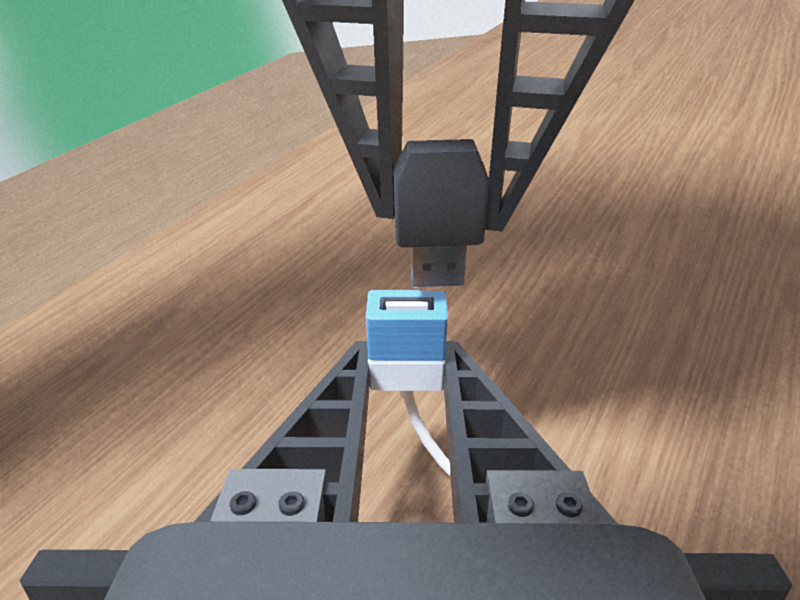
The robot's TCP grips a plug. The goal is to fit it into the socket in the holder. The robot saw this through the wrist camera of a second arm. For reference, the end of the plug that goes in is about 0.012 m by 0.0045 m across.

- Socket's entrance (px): (407, 303)
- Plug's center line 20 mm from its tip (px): (439, 203)
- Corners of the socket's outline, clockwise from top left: (379, 296), (434, 296), (435, 310), (379, 310)
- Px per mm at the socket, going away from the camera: 2.6
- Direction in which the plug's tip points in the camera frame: [0.01, 0.77, 0.63]
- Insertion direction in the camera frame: [0.00, 0.80, 0.60]
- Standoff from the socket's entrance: 5 mm
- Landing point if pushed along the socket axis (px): (436, 298)
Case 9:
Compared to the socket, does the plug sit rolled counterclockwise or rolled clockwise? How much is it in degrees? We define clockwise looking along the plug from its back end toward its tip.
Counterclockwise, 3°
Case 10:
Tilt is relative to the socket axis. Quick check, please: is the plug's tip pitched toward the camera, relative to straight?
No
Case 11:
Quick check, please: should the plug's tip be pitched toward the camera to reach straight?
Yes
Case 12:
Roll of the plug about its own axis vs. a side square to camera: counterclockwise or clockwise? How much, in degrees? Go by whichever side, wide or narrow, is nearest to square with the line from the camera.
Counterclockwise, 6°
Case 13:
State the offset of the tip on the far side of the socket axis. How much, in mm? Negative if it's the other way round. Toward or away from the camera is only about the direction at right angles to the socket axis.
2
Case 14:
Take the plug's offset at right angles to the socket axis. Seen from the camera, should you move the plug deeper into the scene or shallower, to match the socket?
Shallower
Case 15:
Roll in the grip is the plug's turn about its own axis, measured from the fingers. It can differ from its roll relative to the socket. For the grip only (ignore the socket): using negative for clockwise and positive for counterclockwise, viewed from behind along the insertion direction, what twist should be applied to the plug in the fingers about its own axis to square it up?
-15°
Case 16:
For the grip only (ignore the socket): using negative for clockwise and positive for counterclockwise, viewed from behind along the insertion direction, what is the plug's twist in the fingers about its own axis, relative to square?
15°
